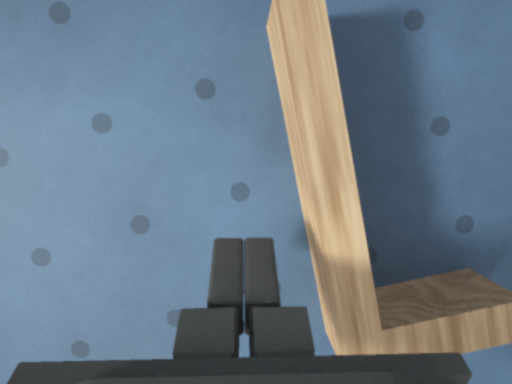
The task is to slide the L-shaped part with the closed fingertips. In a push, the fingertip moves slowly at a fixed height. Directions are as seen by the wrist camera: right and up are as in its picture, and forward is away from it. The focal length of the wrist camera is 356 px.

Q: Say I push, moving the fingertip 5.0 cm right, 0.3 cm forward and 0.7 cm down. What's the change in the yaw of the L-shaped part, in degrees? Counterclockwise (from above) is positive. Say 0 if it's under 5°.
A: 15

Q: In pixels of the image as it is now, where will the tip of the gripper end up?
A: (386, 271)

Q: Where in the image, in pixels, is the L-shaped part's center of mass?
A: (356, 226)

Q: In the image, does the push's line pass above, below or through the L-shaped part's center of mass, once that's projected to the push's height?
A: Below it
